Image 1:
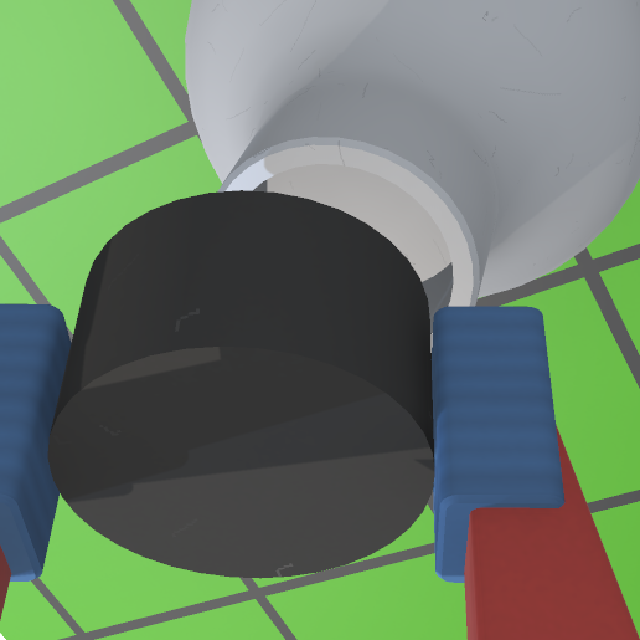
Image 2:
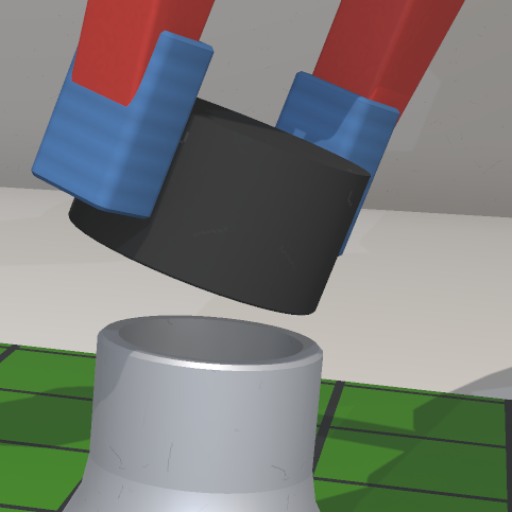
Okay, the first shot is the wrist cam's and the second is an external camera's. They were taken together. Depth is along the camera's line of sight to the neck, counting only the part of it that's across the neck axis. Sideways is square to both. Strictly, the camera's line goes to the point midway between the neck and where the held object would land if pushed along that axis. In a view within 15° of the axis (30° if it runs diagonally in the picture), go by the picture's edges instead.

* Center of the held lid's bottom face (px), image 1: (258, 319)
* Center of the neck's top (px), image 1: (338, 269)
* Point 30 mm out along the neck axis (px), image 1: (262, 442)
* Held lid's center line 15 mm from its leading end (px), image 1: (247, 436)
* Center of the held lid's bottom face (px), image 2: (191, 263)
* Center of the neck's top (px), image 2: (210, 338)
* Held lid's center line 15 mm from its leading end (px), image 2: (233, 157)
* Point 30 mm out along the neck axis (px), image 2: (228, 118)
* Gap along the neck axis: 11.1 mm
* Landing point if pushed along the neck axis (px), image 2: (185, 344)
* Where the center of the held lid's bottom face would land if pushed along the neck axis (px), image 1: (286, 264)
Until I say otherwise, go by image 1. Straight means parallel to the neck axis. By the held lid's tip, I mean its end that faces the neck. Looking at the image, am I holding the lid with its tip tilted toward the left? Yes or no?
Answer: Yes
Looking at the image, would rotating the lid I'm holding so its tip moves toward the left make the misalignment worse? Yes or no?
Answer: Yes
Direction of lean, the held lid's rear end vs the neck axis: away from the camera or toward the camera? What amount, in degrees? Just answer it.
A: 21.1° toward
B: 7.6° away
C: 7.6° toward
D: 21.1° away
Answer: B
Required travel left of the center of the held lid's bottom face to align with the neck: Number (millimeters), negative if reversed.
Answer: -5.3
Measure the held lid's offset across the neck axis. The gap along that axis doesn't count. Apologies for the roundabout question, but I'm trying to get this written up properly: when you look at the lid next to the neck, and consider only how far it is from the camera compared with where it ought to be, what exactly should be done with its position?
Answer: Move it closer to the camera
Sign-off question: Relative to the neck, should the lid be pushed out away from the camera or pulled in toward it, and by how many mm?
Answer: In toward the camera, 2.4 mm
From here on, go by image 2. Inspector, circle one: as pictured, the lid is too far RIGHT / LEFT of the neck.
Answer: Left
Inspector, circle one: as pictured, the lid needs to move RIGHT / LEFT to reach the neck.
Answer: Right
